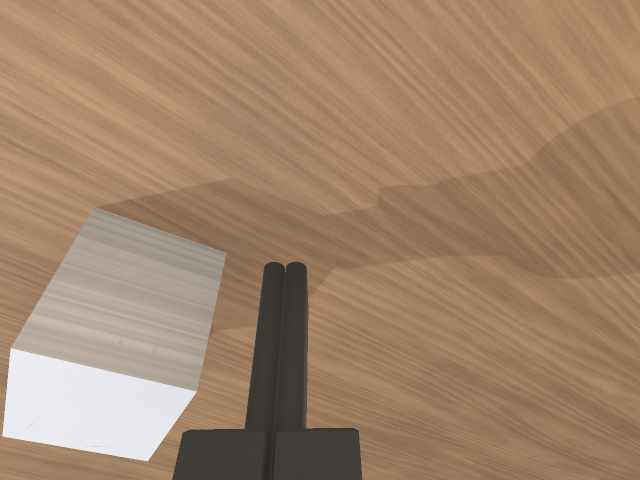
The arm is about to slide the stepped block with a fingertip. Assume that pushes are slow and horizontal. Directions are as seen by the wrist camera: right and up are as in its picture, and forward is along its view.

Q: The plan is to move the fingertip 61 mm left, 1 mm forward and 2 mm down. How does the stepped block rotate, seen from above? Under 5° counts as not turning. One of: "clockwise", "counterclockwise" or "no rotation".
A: counterclockwise
